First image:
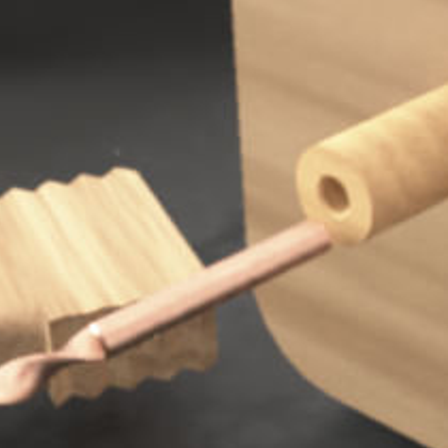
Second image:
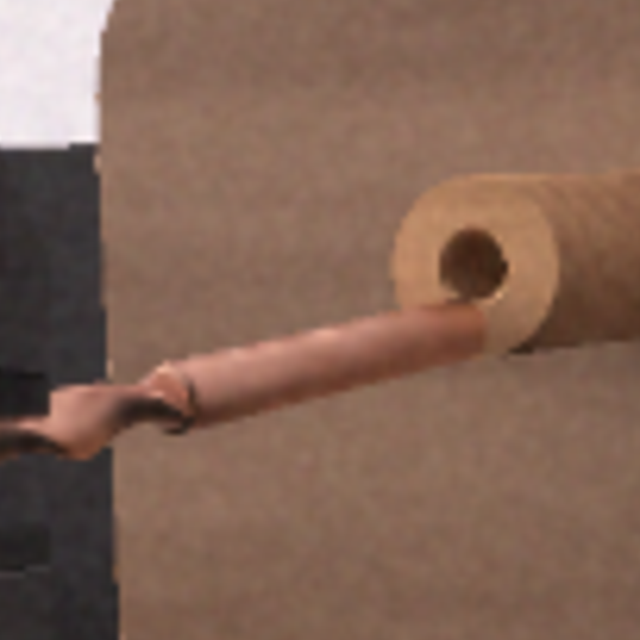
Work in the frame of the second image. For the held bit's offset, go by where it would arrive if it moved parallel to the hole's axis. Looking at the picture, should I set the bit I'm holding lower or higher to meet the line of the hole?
higher
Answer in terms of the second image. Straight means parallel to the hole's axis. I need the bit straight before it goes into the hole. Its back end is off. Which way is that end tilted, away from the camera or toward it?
Away from the camera.
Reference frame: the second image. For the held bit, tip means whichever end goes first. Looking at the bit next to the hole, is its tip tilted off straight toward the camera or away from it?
Its tip is tilted off toward the camera.
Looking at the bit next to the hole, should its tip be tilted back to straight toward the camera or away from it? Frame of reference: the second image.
Its tip should be tilted back away from the camera.
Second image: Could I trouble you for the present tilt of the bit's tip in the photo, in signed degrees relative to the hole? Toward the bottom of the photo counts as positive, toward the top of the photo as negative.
-5°
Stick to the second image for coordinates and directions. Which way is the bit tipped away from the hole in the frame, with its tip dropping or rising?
rising
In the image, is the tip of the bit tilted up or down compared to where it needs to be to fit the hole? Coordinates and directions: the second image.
up
